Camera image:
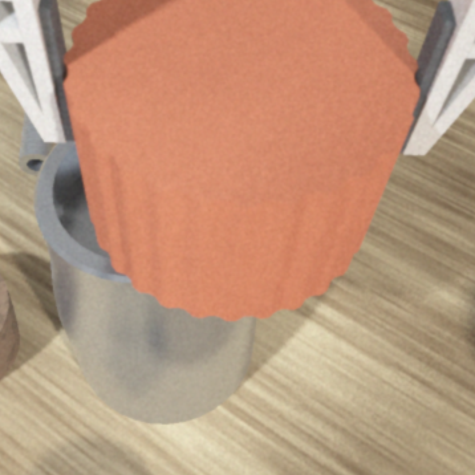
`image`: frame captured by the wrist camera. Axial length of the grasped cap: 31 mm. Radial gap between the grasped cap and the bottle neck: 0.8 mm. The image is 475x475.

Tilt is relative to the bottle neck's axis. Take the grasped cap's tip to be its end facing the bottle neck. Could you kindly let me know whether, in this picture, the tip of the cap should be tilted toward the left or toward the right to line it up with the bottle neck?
The tip should be tilted toward the right.
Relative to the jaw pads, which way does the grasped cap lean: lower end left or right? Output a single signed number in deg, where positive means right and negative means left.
0.0
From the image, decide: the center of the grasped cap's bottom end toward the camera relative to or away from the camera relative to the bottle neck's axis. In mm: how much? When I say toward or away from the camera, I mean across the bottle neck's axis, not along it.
toward, 9.0 mm
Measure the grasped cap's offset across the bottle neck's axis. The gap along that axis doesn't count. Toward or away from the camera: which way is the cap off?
Toward the camera
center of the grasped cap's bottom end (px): (228, 194)
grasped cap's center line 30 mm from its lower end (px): (240, 67)
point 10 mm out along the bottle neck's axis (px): (137, 150)
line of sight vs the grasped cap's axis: 35.5°
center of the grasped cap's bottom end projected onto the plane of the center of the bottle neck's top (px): (227, 218)
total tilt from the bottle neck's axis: 2.4°
